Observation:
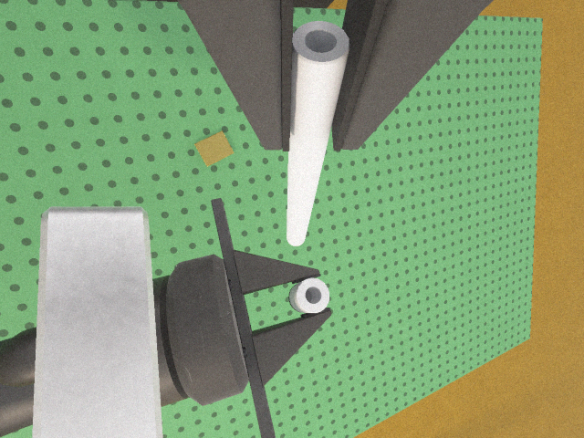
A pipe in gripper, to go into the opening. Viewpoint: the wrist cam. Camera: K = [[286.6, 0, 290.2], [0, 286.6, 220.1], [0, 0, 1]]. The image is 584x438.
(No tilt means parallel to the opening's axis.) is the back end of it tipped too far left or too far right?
left

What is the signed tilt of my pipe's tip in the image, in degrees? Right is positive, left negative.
8°

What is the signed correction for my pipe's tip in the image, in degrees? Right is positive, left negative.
-8°

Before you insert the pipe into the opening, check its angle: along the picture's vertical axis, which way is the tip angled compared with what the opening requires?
Down

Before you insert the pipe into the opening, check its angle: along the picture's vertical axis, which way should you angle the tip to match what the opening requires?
Up

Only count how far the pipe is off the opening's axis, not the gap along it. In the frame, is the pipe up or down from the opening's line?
It's up from the line in the frame.

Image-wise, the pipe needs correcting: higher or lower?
Lower

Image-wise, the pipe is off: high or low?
High

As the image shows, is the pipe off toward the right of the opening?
No

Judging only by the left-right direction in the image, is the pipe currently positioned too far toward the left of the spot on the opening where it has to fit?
Yes

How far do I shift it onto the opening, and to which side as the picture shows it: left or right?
15 mm to the right
